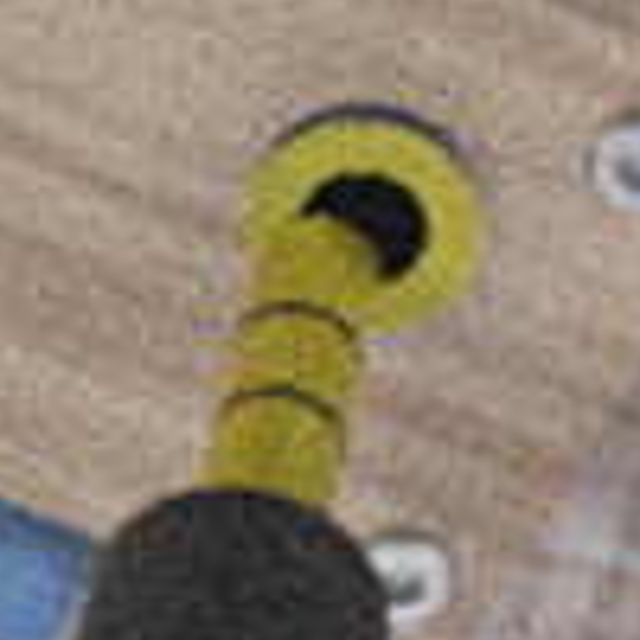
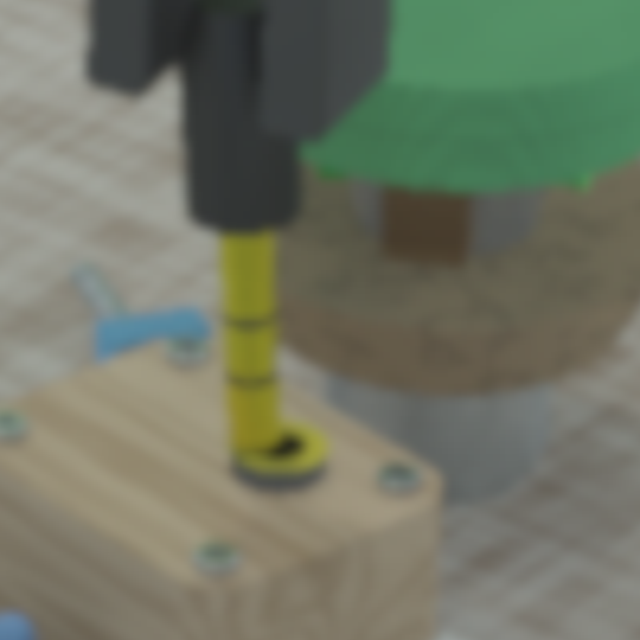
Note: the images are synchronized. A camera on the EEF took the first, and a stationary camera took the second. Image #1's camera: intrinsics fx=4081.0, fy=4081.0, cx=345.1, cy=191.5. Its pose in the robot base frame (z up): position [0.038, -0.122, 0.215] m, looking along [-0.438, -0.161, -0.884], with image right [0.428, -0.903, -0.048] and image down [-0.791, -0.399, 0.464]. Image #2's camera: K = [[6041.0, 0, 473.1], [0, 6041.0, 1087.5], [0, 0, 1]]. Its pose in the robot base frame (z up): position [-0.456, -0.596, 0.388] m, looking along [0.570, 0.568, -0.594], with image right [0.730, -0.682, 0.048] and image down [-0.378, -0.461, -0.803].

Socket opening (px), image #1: (362, 228)
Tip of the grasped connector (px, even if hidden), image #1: (318, 263)
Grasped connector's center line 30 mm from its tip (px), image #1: (240, 611)
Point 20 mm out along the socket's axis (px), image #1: (343, 436)
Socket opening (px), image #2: (277, 445)
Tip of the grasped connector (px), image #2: (254, 442)
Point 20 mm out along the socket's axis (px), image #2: (283, 290)
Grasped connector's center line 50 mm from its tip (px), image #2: (236, 44)
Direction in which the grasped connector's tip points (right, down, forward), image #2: [0.02, 0.80, 0.60]
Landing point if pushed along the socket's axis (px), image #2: (254, 447)
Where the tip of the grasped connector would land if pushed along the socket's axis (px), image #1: (319, 256)

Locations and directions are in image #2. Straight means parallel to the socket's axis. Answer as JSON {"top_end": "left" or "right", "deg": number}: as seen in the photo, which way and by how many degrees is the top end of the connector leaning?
{"top_end": "left", "deg": 4}

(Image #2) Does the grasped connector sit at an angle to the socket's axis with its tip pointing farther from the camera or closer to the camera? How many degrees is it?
0°

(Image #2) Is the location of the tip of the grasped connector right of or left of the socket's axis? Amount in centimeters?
Left, 0.3 cm

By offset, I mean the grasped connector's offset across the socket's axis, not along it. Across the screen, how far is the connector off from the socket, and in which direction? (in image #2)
3 mm to the left

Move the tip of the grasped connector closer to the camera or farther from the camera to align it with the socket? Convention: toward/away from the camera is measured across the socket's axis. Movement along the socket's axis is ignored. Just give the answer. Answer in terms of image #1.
Closer

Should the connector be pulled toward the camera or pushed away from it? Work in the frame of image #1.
pulled
